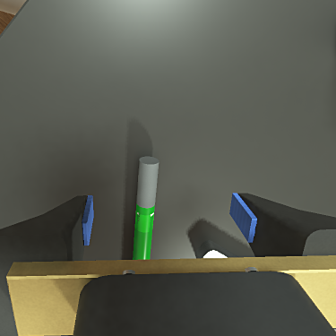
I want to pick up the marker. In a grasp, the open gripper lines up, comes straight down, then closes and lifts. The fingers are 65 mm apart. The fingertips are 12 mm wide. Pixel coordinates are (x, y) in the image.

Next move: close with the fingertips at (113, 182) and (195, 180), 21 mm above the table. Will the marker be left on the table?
Yes.
